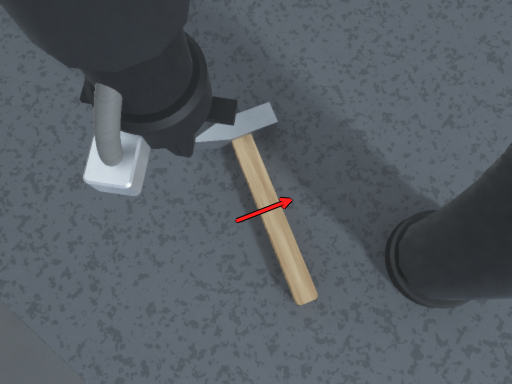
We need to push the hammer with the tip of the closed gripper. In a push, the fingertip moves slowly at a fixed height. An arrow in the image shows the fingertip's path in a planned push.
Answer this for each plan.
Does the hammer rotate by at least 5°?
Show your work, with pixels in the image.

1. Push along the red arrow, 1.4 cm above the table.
Center of mass: [243, 138]
Path: [237, 220] to [289, 200]
Looking along the push, its line passes 7.6 cm right of the center of mass.
Pushing on the right turns it counterclockwise.
Answer: Yes
